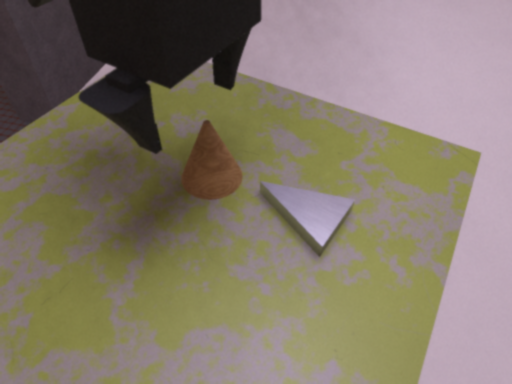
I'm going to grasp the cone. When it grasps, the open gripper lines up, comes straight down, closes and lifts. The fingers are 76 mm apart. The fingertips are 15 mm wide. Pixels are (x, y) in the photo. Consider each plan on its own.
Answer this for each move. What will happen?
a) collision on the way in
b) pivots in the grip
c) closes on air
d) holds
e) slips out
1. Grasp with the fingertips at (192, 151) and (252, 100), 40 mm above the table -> d
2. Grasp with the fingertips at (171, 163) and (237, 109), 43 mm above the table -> d
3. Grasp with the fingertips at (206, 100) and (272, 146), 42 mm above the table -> c
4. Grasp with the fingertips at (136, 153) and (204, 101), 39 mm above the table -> c
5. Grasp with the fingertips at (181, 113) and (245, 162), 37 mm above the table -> d
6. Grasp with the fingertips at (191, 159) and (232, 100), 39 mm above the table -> d
